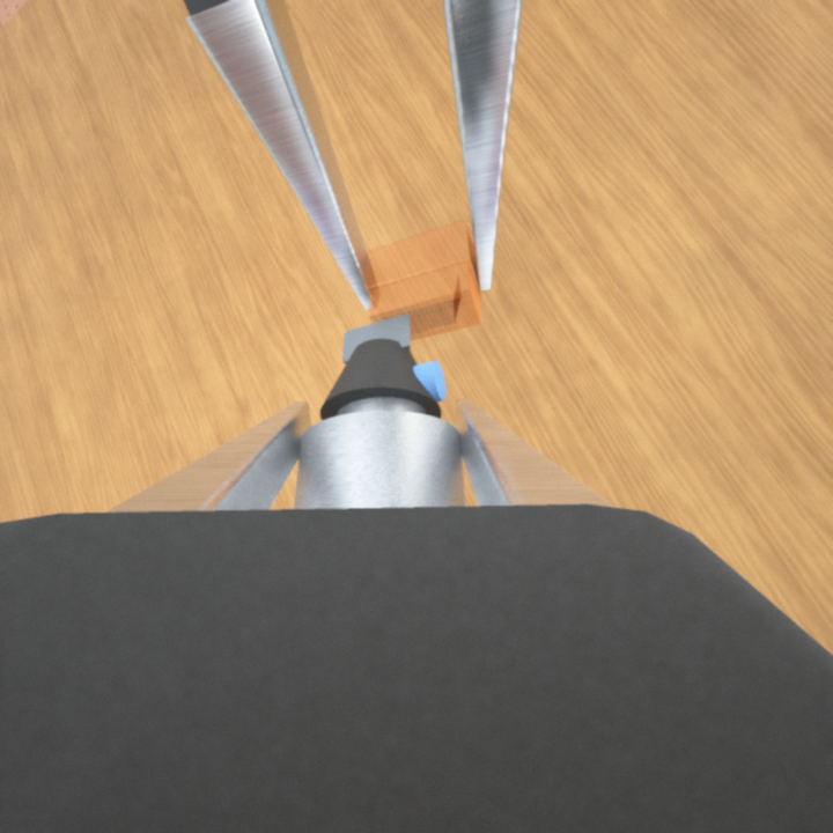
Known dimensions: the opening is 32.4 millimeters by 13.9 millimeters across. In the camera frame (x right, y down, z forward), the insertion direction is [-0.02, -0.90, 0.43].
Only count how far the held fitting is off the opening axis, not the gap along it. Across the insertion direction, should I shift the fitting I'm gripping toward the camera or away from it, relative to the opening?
I should shift it toward the camera.

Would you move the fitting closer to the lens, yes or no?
Yes

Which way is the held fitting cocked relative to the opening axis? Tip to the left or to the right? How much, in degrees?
0.0°

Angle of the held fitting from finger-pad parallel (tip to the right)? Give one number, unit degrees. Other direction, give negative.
0.0

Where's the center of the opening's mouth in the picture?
(426, 320)

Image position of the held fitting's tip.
(382, 330)

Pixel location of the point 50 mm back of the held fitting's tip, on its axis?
(380, 442)

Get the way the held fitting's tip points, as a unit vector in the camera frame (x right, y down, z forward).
[-0.02, -0.90, 0.43]

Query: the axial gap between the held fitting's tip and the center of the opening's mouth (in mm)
0 mm

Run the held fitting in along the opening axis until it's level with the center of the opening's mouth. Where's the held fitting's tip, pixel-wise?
(382, 330)

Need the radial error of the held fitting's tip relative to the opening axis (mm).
19 mm
